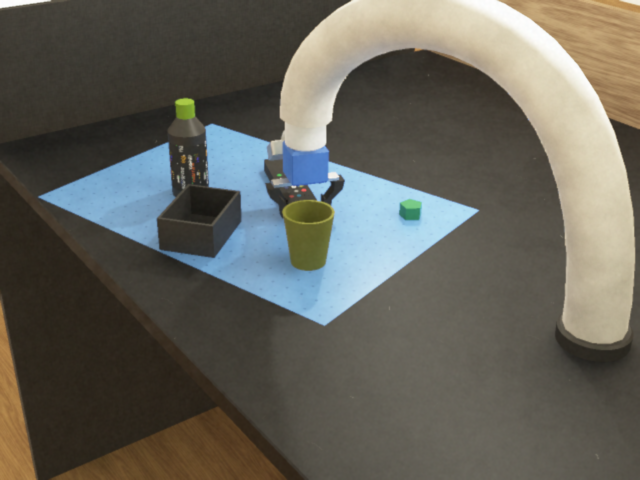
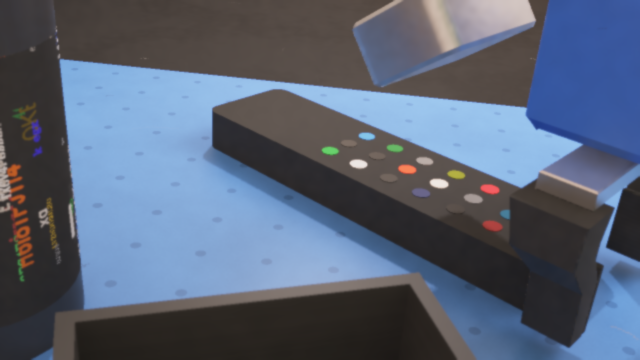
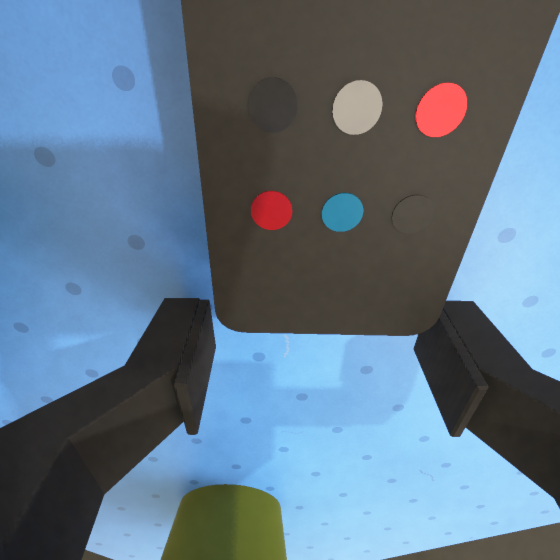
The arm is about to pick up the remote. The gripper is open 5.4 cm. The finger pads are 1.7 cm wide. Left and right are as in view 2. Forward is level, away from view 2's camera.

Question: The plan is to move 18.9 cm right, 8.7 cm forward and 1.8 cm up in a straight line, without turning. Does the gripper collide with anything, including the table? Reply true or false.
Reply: true
